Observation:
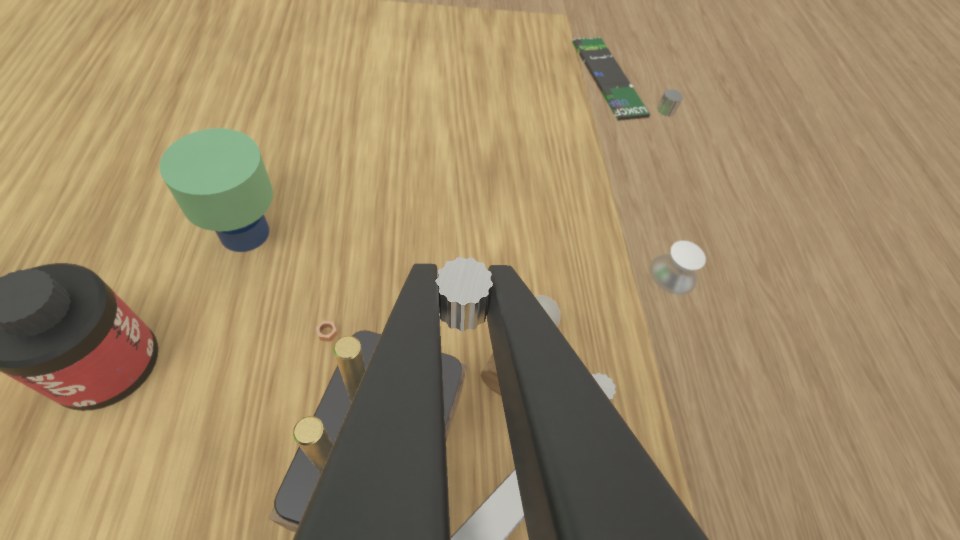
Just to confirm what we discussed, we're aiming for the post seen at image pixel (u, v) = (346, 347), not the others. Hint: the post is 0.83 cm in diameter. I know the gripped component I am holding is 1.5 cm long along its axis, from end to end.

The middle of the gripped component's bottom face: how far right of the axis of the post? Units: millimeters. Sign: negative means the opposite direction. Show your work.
Bottom at (463, 307), post at (346, 347)
Gap along the axis ≈ 17.8 mm
Pushed straight on, it lands at (459, 334)
Its miss has a component of 112.8 px right
Scale that way ≈ 3.17 px/mm
Offset = 112.8 / 3.17 = 35.6 mm
So: 35.6

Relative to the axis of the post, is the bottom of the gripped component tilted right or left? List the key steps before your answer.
Bottom at (463, 307)
10 mm back along its center line: (464, 290)
If it were straight, that would be at (466, 290)
The difference has a component of 2.1 px left
At about 3.55 px/mm, that's 2.1 / 3.55 = 0.6 mm
Its upper end leans asin(0.6 / 10) = 3° that way, so its bottom points right
So: right

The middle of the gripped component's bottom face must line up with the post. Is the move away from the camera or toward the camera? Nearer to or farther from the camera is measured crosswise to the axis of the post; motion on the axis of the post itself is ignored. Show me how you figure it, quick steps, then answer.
Bottom at (463, 307), post at (346, 347)
Gap along the axis ≈ 17.8 mm
Pushed straight on, it lands at (459, 334)
Its miss has a component of 4.7 px away from the camera
Scale that way ≈ 2.85 px/mm
Offset = 4.7 / 2.85 = 1.6 mm
So: toward
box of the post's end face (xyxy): [335, 336, 358, 357]
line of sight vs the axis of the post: 26°
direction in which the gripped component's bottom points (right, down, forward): [-0.04, 0.55, 0.83]
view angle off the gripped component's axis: 29°
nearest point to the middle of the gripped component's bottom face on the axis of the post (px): (339, 320)
